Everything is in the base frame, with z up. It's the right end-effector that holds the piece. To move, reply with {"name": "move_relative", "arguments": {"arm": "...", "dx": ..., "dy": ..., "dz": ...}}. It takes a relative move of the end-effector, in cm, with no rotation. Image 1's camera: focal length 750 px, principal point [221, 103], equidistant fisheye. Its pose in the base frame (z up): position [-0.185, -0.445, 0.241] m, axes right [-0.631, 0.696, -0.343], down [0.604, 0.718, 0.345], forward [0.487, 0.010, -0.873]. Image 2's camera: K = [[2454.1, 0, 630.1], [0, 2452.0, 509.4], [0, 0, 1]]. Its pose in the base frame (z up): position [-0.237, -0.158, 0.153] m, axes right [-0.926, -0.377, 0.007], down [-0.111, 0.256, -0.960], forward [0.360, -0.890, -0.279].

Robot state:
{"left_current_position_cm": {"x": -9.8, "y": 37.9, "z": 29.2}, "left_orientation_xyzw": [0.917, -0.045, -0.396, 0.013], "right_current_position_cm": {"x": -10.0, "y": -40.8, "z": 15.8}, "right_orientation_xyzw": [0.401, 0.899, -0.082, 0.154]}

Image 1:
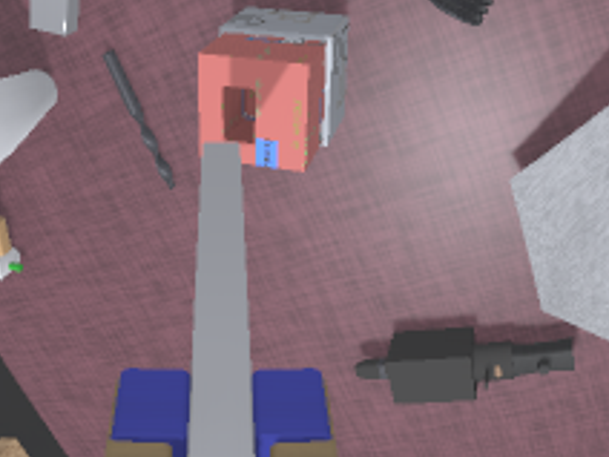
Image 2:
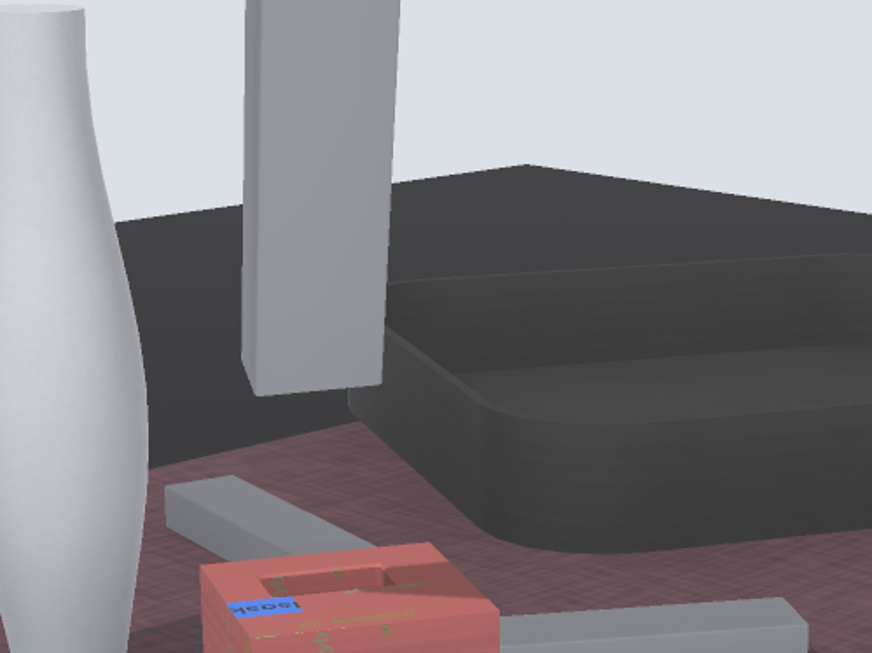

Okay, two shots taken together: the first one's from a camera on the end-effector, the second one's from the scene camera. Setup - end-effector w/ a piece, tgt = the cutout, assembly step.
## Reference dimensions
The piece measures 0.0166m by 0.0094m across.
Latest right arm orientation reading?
[0.401, 0.899, -0.082, 0.154]

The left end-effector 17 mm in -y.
{"name": "move_relative", "arguments": {"arm": "left", "dx": 0.0, "dy": -1.7, "dz": 0.0}}

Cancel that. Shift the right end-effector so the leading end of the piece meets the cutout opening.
{"name": "move_relative", "arguments": {"arm": "right", "dx": 0.2, "dy": -0.6, "dz": -3.1}}
